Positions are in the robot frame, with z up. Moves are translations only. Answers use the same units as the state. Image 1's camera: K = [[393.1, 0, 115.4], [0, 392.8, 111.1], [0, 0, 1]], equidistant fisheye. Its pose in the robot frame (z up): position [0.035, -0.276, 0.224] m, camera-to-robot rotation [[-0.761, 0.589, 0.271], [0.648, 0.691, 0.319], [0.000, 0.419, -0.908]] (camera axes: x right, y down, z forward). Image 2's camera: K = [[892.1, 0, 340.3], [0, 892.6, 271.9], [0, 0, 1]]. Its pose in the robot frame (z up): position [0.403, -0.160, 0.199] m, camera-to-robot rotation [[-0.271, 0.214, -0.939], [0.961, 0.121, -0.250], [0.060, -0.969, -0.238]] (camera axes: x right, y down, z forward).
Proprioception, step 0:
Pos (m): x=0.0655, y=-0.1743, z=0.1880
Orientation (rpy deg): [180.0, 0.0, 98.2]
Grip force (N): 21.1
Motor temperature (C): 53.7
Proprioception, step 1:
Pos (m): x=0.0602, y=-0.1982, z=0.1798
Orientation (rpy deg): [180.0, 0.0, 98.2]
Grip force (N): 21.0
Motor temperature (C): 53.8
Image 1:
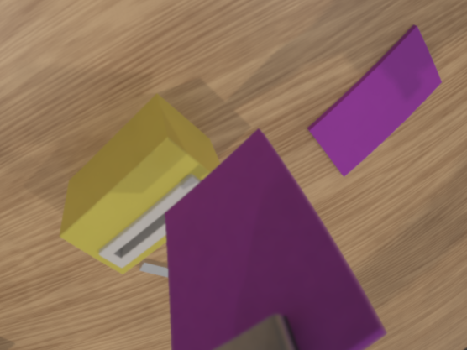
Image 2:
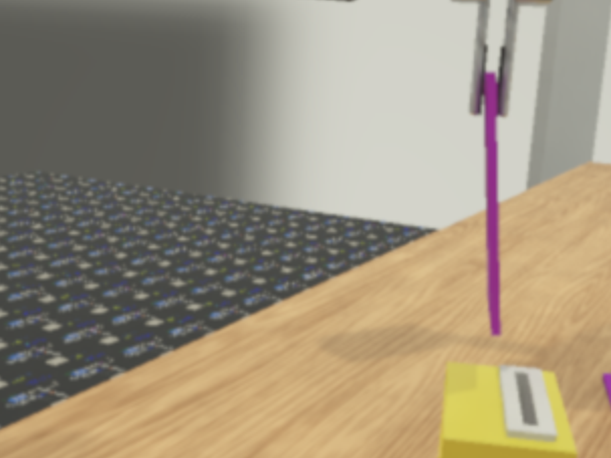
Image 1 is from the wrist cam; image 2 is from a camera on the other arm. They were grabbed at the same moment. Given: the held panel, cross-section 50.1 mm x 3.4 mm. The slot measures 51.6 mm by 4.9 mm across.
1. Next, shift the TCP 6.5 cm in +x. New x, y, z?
x=0.1252, y=-0.1982, z=0.1798
